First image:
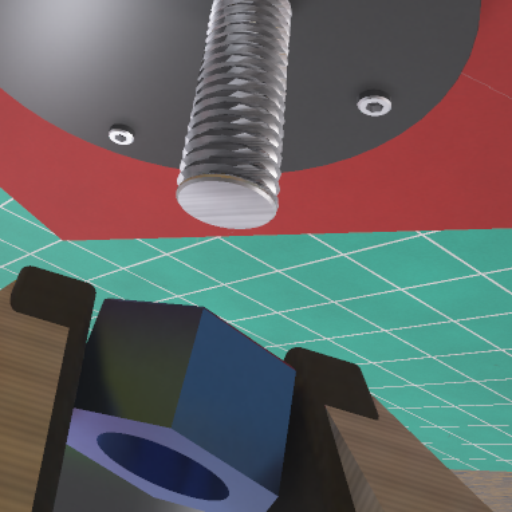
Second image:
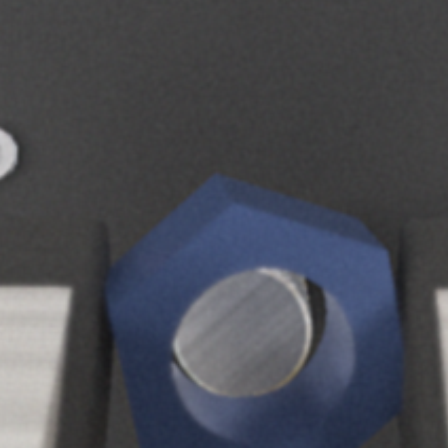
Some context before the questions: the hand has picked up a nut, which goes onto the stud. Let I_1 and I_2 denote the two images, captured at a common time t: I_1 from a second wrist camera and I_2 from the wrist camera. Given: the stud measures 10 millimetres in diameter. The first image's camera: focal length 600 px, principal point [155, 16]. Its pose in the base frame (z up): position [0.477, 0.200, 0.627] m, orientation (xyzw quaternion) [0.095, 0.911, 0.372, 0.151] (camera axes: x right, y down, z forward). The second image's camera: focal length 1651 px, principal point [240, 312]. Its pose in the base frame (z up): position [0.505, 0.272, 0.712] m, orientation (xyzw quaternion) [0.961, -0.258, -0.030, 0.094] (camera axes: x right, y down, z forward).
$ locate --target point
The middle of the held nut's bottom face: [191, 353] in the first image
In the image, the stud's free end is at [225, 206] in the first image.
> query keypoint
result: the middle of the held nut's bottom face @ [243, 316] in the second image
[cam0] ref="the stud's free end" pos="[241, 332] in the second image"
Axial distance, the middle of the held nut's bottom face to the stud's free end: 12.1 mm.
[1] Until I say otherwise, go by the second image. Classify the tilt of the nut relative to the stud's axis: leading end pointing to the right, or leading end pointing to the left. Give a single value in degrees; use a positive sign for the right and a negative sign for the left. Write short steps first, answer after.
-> Leading end at [243, 316]
10 mm back along its center line: [267, 366]
If it were straight, that would be at [242, 351]
The difference has a component of 25.4 px to the right
At about 17.86 px/mm, that's 25.4 / 17.86 = 1.4 mm
Its back end leans asin(1.4 / 10) = 8° that way, so its leading end points to the left
Final answer: -8
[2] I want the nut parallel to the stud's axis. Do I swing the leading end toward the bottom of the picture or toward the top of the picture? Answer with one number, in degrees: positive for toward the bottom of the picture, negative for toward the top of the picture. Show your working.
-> Leading end at [243, 316]
10 mm back along its center line: [267, 366]
If it were straight, that would be at [242, 351]
The difference has a component of 14.9 px toward the bottom of the picture
At about 17.41 px/mm, that's 14.9 / 17.41 = 0.9 mm
Its back end leans asin(0.9 / 10) = 5° that way, so its leading end points toward the top of the picture
Final answer: 5
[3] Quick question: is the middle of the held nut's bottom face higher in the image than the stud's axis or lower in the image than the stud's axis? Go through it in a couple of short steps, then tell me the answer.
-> Leading end at [243, 316], stud at [241, 332]
Gap along the axis ≈ 12.1 mm
Pushed straight on, it lands at [245, 281]
Its miss has a component of 51.2 px toward the top of the picture
Scale that way ≈ 14.16 px/mm
Offset = 51.2 / 14.16 = 3.6 mm
Final answer: Higher
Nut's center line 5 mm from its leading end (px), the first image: [174, 416]
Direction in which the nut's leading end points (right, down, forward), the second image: [-0.13, -0.28, 0.95]
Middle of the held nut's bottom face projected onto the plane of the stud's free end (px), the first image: [211, 220]
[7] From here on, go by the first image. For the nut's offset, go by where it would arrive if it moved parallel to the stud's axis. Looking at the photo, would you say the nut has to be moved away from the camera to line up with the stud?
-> No
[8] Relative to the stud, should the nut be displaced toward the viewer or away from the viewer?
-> Toward the viewer
